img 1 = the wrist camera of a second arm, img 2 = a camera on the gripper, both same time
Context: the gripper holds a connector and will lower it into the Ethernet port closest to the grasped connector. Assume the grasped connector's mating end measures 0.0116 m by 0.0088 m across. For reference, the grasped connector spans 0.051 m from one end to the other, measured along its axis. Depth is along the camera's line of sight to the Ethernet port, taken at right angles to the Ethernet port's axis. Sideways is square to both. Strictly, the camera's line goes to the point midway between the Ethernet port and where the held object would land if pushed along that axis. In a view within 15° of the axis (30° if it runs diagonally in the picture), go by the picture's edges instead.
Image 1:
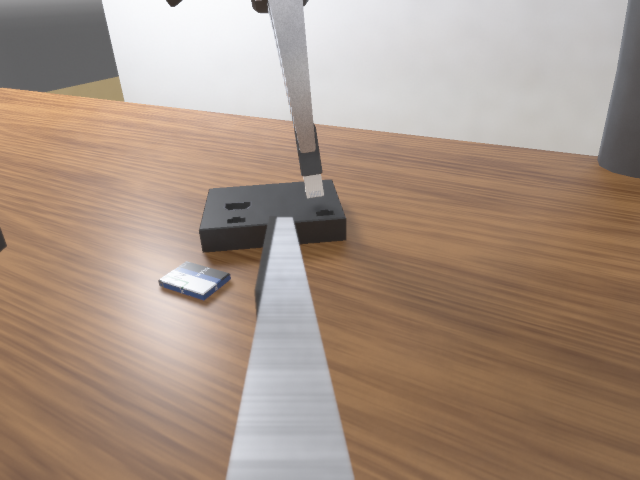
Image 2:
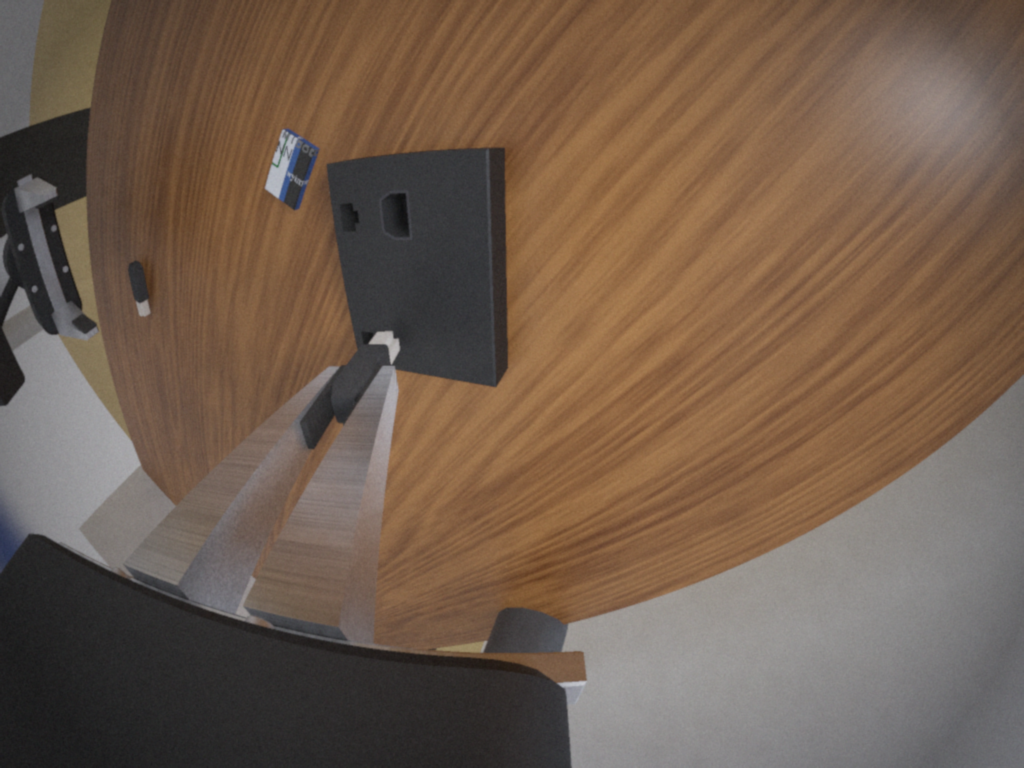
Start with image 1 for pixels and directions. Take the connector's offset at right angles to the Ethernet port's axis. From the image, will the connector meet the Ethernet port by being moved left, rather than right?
No
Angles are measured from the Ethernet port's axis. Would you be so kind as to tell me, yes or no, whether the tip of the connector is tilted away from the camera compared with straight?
No
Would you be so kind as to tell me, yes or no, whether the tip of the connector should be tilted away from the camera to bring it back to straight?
Yes
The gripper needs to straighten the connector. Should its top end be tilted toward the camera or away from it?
toward
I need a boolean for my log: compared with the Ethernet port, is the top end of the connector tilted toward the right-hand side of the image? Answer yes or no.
no
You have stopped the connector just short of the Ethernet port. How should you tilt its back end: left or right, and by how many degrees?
Right, 6°
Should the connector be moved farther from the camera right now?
No
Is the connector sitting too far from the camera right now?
Yes
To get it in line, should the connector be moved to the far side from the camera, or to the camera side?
To the camera side, 14.3 mm.
